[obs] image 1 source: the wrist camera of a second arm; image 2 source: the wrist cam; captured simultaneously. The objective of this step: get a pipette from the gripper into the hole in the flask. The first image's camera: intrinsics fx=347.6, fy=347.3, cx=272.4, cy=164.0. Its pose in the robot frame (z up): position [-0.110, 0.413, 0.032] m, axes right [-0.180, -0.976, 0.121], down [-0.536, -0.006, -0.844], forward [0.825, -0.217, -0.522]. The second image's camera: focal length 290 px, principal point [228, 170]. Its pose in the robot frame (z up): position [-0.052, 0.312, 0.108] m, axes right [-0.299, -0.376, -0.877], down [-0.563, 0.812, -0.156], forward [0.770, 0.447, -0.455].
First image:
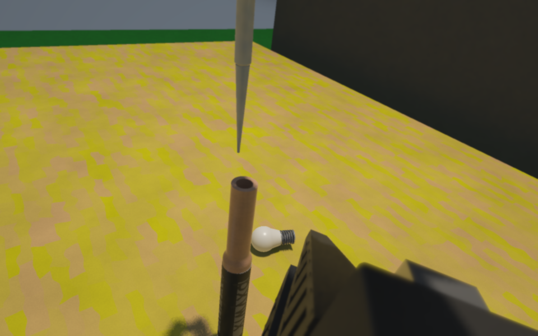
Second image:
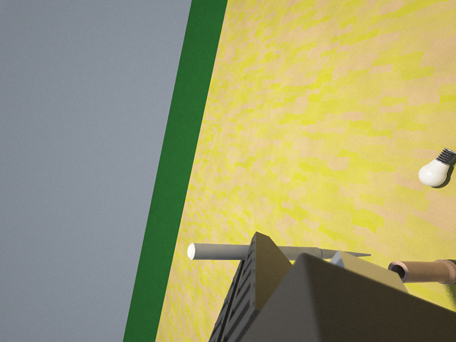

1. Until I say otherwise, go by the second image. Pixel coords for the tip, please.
[370, 255]
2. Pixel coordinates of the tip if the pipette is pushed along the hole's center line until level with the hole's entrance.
[378, 255]
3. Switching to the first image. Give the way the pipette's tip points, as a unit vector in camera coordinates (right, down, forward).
[-0.09, 0.85, 0.52]
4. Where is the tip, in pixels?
[238, 152]
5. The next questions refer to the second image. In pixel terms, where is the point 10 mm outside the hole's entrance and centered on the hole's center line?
[386, 272]
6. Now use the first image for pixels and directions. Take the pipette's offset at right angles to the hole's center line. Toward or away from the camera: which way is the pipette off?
Away from the camera
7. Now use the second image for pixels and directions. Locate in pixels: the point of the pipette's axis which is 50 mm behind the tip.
[302, 253]
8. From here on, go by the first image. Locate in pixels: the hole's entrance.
[244, 183]
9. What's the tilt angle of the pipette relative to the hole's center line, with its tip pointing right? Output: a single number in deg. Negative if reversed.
1.6
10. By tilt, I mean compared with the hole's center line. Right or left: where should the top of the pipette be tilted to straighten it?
right
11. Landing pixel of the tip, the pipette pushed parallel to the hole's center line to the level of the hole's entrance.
[237, 166]
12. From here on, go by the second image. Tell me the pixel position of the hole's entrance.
[398, 271]
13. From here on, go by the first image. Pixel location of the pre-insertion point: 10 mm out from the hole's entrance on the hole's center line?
[246, 164]
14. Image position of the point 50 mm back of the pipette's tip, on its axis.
[244, 36]
